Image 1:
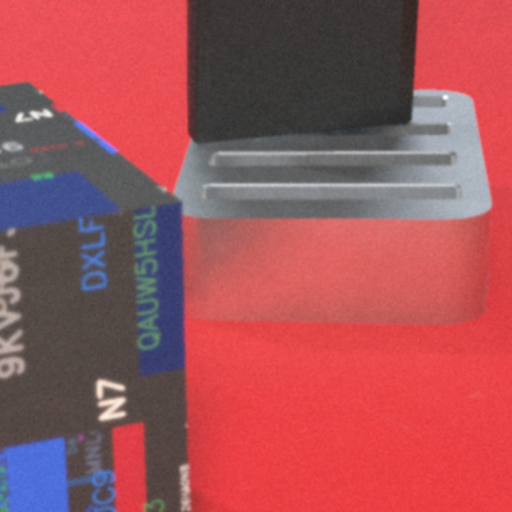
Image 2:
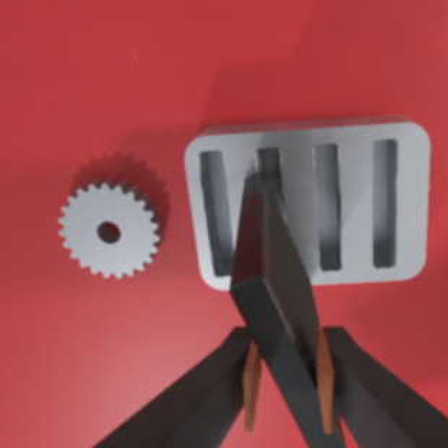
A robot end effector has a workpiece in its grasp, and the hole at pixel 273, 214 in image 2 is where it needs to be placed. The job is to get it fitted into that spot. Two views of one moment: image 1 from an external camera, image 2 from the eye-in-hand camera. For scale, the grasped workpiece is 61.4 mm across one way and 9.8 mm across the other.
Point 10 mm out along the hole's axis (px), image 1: (333, 93)
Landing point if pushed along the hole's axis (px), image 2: (279, 231)

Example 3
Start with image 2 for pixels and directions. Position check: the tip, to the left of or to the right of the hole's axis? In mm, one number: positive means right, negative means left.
+4

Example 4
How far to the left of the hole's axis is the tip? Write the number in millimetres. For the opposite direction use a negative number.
-4

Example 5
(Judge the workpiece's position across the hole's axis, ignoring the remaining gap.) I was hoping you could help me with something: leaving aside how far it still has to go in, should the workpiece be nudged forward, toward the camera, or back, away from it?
forward

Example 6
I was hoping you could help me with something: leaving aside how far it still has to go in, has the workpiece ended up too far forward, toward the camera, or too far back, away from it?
back

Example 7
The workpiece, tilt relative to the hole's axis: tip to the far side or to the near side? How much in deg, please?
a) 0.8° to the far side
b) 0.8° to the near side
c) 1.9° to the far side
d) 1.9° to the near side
c
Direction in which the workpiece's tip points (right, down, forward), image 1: [0.07, 0.89, 0.45]
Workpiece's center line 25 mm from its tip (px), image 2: (280, 250)
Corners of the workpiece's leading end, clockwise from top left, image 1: (188, 133), (400, 111), (411, 122), (195, 144)

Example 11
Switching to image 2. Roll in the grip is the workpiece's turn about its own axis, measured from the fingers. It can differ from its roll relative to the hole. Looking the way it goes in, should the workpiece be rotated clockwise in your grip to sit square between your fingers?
Yes

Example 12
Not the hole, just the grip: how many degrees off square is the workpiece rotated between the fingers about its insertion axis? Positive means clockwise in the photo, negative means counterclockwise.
-22.6°
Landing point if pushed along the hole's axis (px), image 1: (299, 131)
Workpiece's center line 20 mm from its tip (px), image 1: (301, 58)
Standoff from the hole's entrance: 1 mm

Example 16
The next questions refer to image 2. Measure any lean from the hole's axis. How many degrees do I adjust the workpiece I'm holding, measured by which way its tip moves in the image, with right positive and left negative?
3.2°
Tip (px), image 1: (299, 127)
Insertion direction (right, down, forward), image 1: [0.07, 0.92, 0.39]
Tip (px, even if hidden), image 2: (279, 232)

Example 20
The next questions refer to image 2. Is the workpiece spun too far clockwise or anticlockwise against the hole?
anticlockwise

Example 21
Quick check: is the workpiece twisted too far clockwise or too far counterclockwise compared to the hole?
counterclockwise
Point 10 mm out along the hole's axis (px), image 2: (272, 220)
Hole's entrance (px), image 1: (333, 129)

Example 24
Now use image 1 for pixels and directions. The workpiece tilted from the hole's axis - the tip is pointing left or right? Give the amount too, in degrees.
1.2° left

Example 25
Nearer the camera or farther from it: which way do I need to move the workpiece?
Farther from it.
